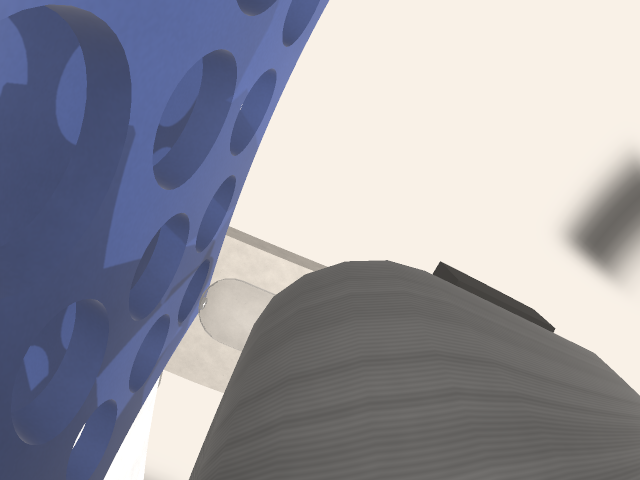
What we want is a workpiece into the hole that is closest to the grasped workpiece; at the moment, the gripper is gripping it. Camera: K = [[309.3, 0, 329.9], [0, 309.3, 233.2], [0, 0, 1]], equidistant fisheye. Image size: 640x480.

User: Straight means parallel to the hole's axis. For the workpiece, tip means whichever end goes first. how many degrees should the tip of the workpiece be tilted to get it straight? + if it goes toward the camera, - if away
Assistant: -2°
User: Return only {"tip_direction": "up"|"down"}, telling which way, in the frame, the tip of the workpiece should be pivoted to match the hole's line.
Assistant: {"tip_direction": "up"}
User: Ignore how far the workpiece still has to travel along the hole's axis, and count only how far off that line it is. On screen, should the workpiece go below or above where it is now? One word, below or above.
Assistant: above
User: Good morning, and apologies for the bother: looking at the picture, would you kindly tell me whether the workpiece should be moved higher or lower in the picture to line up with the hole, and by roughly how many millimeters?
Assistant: Higher, by 1.0 mm
